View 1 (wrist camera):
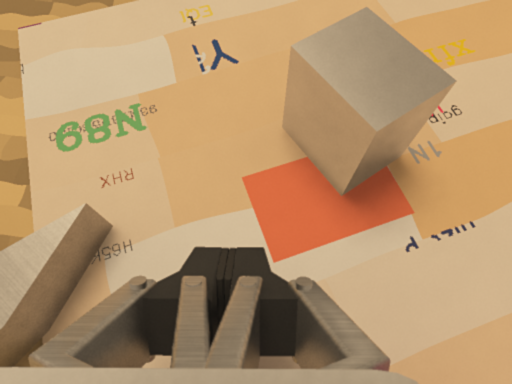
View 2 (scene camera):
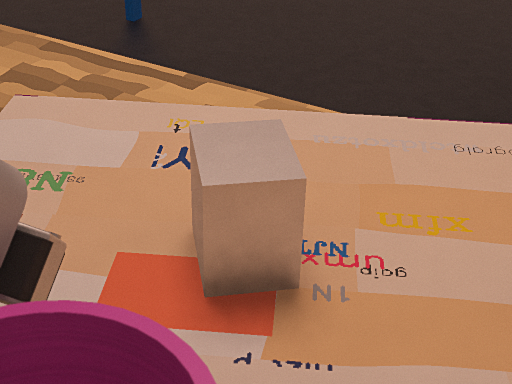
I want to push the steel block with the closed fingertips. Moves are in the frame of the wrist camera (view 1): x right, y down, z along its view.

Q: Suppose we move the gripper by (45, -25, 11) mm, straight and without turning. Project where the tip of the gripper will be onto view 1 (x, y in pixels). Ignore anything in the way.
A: (348, 200)

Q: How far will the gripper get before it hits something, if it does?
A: All the way
